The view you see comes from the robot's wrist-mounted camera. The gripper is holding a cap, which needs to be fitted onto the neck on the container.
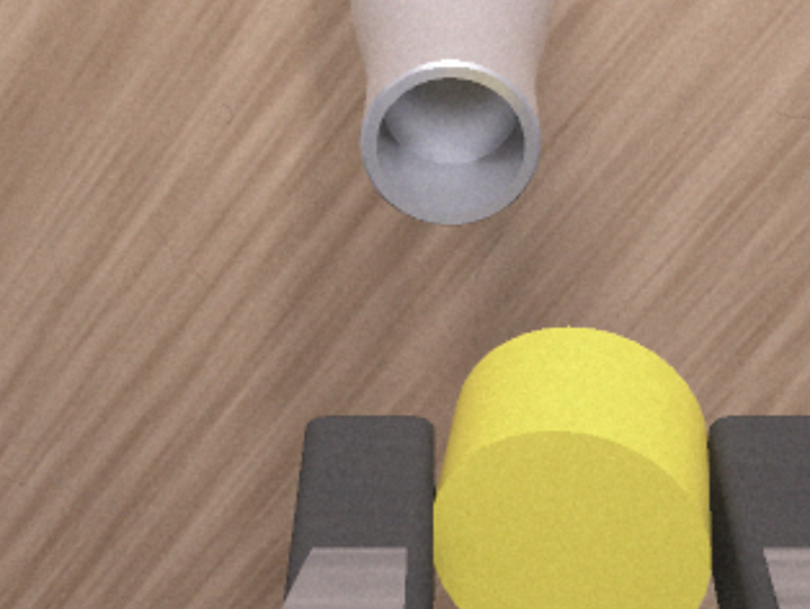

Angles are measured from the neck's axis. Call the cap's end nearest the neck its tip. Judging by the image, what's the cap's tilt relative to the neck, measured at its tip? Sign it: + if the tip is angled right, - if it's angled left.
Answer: 9°
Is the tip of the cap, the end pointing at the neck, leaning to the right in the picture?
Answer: Yes
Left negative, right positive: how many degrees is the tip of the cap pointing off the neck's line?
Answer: 9°
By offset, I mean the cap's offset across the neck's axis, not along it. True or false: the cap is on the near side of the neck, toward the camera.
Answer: False
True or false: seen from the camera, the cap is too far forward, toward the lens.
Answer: False
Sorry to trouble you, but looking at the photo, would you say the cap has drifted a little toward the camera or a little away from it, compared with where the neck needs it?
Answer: away
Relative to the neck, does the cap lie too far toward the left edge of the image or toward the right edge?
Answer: It lies too far toward the right edge.
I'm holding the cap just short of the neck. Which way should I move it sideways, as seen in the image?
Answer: Left.
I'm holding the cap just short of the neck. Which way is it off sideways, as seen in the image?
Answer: Right.
